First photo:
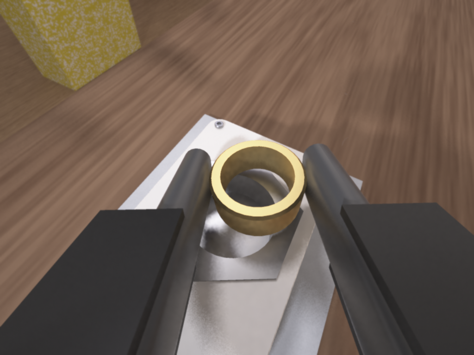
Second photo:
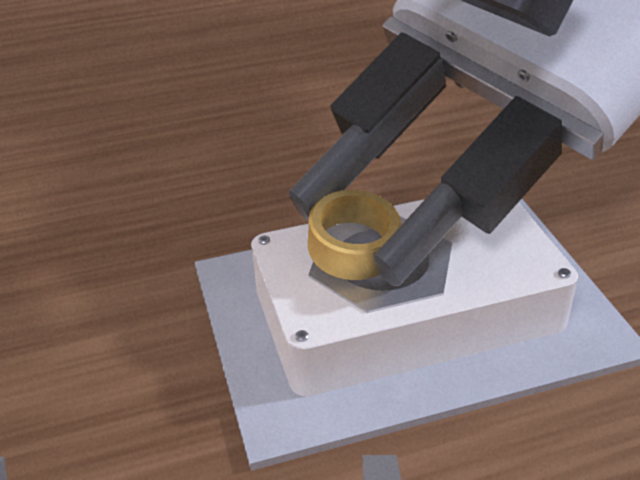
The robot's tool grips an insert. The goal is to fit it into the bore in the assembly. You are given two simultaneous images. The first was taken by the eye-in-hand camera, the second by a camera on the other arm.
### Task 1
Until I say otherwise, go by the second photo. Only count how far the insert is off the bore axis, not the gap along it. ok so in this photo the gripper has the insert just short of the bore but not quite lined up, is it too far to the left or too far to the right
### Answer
too far to the left

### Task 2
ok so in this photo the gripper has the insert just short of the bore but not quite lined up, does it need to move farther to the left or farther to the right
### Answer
farther to the right

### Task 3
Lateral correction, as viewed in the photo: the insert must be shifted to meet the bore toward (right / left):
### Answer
Right

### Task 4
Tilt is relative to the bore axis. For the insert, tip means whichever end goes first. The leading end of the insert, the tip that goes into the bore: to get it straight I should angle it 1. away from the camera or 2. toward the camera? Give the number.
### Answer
2

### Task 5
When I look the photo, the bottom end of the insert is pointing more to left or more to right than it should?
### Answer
left

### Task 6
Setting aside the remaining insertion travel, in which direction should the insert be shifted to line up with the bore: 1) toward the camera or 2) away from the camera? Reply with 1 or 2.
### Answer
1

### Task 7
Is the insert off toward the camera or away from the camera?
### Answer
away from the camera
